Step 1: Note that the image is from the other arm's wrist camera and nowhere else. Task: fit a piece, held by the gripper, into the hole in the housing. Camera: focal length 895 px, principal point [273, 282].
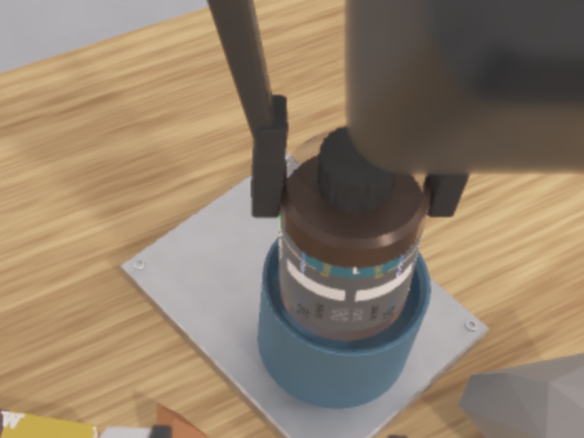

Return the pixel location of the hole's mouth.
[347, 279]
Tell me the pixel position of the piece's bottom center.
[343, 286]
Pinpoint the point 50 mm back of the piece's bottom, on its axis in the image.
[353, 196]
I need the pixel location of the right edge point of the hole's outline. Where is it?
[420, 296]
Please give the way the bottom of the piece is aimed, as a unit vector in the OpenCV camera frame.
[0.01, 0.52, 0.86]
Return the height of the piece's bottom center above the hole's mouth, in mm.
10 mm
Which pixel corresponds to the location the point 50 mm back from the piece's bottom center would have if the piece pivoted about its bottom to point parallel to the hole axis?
[364, 196]
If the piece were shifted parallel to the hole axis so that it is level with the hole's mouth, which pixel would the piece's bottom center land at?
[339, 301]
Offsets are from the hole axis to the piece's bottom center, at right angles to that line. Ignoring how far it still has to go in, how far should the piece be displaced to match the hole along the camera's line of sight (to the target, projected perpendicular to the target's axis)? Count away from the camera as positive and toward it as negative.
+9 mm
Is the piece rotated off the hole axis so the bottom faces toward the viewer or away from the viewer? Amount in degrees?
away, 0.9 degrees
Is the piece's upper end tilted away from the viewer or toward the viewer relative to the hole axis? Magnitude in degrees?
toward, 0.9 degrees
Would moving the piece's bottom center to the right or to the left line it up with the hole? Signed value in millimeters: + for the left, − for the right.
-1
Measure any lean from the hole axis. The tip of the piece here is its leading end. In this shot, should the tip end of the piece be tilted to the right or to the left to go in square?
It should be tilted to the left.
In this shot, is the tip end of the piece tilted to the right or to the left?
It's tilted to the right.
